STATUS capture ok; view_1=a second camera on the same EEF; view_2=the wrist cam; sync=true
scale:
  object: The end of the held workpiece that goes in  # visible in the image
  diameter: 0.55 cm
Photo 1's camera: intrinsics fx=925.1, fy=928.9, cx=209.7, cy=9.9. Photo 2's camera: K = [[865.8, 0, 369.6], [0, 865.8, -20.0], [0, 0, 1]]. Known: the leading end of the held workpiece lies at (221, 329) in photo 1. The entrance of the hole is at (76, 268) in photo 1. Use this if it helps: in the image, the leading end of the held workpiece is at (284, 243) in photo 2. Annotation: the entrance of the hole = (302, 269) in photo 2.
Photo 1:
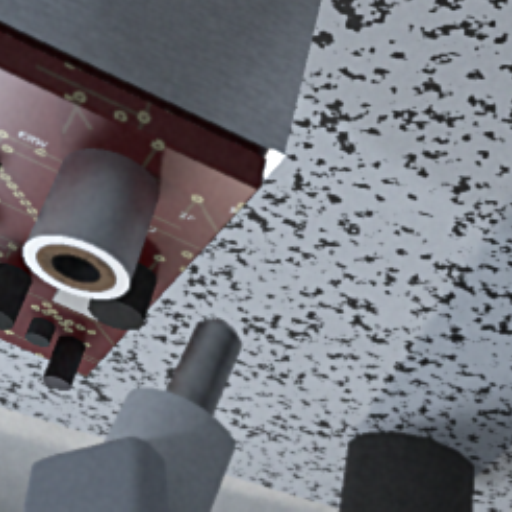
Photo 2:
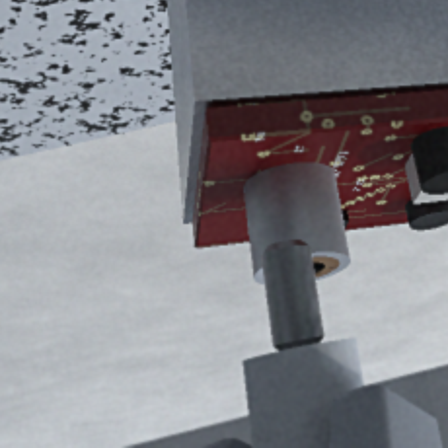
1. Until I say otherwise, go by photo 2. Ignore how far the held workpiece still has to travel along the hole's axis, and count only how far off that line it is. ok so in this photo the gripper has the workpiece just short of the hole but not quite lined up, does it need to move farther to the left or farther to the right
farther to the right

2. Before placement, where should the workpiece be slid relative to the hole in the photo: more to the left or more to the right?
It should be slid more to the right.

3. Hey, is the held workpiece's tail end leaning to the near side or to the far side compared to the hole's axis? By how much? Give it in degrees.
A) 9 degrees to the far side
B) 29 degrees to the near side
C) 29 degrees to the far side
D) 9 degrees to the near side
A

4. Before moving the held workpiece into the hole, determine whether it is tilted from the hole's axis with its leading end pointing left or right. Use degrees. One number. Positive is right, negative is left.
0

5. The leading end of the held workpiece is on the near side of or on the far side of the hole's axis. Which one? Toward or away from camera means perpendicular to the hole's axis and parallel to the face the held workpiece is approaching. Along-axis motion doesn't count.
Near side

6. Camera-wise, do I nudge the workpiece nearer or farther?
farther
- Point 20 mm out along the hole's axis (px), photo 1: (5, 448)
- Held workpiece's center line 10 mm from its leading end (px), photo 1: (184, 414)
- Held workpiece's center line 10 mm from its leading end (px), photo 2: (298, 339)
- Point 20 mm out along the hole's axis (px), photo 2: (328, 441)
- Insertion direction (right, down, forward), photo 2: [-0.19, -0.81, 0.56]
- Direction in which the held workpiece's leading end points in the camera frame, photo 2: [-0.19, -0.89, 0.42]
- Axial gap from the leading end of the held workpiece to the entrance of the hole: 2.0 mm
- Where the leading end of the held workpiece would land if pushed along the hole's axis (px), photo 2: (282, 226)
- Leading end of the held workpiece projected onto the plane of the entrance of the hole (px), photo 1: (226, 313)

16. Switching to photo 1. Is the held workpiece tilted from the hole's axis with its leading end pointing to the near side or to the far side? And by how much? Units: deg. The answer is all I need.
0 degrees
